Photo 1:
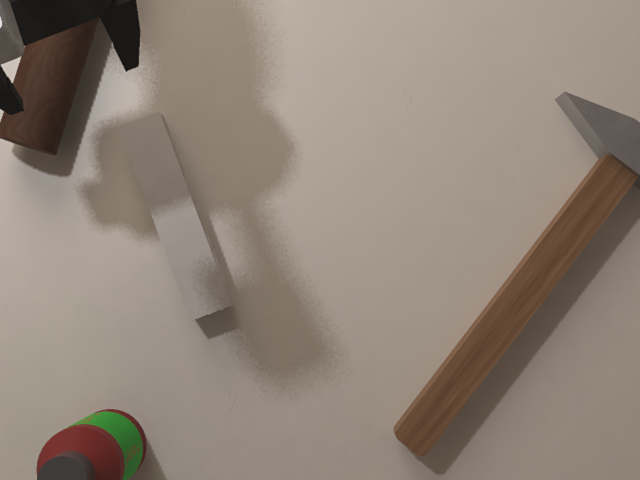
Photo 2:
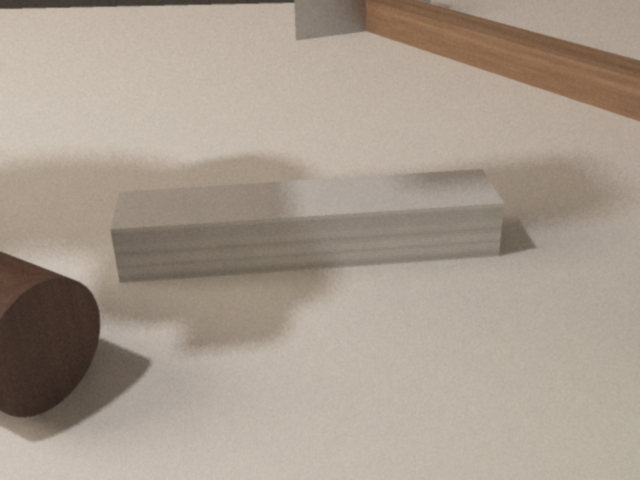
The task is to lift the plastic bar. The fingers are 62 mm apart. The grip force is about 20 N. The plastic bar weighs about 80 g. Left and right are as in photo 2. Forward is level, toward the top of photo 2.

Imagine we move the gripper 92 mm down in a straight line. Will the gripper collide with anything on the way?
Yes
